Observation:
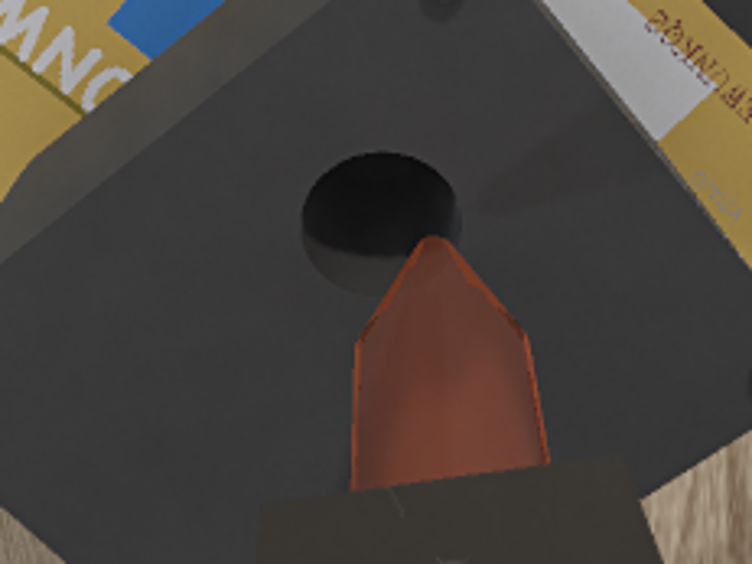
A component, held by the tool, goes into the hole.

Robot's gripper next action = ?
Swing the component's rear end 4 deg right and 10 deg towards the camera, pivoting on its leading end. Shift the component 5.3 mm left and 1.7 mm towards the camera. Then push it straight in.
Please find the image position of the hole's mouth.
(381, 226)
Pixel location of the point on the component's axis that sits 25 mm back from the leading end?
(449, 454)
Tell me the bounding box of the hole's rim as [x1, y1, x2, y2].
[300, 152, 462, 296]
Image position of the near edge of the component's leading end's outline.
(432, 236)
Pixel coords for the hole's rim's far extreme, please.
(391, 296)
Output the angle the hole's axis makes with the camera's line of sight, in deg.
30 deg
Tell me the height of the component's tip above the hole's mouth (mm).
3.8 mm
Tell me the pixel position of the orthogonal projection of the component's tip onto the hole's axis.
(382, 244)
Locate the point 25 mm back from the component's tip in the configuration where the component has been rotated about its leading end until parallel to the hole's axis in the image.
(465, 412)
